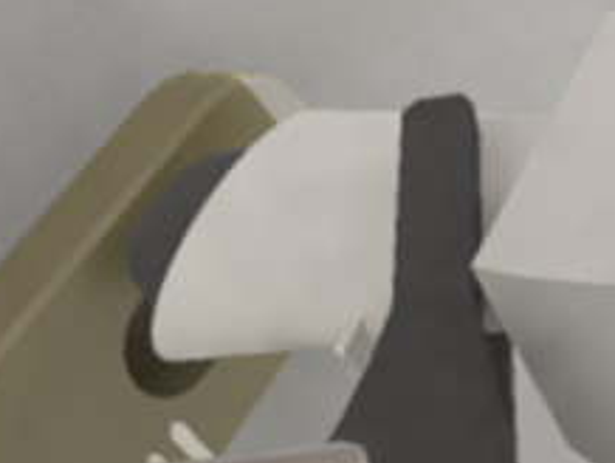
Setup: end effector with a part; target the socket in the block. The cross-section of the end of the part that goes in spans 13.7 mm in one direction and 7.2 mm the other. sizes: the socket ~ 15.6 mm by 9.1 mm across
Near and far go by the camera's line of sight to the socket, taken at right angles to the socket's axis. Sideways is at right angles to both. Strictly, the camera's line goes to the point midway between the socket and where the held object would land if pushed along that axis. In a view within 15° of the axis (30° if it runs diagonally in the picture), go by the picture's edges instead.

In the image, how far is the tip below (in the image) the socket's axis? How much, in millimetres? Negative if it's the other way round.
-4.8
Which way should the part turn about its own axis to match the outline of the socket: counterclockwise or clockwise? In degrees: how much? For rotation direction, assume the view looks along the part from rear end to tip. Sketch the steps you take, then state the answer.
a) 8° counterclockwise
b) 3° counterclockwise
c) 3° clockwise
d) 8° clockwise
Across its tip, its midline runs from (158, 197) to (194, 257)
Matched to the socket, that would run from (155, 201) to (197, 252)
So it's rolled about 8° clockwise
So: a
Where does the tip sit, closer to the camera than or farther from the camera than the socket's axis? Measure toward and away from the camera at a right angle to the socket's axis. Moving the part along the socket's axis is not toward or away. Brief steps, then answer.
Tip at (177, 227), socket at (200, 302)
Gap along the axis ≈ 1.6 mm
Pushed straight in, it lands at (167, 224)
Its miss has a component of 56.2 px closer to the camera
Scale that way ≈ 10.3 px/mm
Offset = 56.2 / 10.3 = 5.5 mm
So: Closer
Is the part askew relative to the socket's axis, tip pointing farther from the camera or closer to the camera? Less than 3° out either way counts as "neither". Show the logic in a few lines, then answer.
Tip at (177, 227)
30 mm back along its center line: (477, 217)
If it were straight, that would be at (408, 290)
The difference has a component of 58.5 px farther from the camera
At about 11.23 px/mm, that's 58.5 / 11.23 = 5.2 mm
Its rear end leans asin(5.2 / 30) = 10° that way, so its tip points closer to the camera
So: Closer
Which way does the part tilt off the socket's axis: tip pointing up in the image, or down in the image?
Down
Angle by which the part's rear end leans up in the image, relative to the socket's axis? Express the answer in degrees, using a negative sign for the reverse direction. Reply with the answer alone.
11
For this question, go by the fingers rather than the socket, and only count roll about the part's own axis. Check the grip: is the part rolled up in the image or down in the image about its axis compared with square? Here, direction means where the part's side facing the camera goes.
Up
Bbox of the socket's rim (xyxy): [124, 211, 270, 398]
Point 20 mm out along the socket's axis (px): (343, 351)
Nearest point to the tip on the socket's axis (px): (210, 306)
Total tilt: 15°
